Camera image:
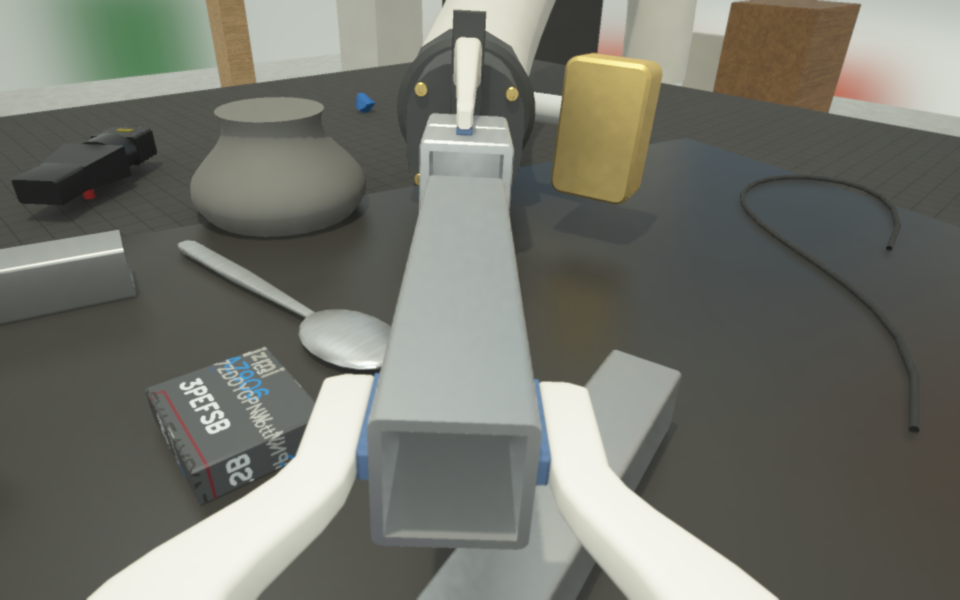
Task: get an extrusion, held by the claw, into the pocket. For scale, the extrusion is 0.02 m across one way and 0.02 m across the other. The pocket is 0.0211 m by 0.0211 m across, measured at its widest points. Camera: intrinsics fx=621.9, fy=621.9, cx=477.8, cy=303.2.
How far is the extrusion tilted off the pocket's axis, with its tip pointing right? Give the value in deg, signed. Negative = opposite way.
0.1
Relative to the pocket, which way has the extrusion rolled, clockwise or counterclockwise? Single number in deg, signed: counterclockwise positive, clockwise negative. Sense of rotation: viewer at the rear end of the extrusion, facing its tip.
0.0
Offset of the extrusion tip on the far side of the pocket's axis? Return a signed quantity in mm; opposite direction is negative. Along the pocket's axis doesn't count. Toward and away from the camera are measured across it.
1.2
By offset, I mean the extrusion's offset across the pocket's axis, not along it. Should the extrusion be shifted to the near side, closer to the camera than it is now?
Yes
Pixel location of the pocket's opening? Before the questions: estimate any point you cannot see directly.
(465, 189)
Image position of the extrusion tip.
(464, 214)
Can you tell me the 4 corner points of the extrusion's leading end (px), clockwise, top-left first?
(427, 174), (504, 178), (499, 250), (426, 247)
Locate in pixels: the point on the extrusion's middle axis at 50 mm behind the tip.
(460, 299)
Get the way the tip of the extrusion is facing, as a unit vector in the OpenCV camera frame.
[-0.01, -0.46, 0.89]
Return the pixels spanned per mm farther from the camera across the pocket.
3.4
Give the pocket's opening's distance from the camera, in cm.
18.3 cm
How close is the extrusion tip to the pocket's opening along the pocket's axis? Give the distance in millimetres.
18.4 mm
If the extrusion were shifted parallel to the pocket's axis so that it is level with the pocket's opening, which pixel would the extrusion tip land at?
(465, 193)
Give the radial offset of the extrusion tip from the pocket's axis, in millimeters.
1.2 mm
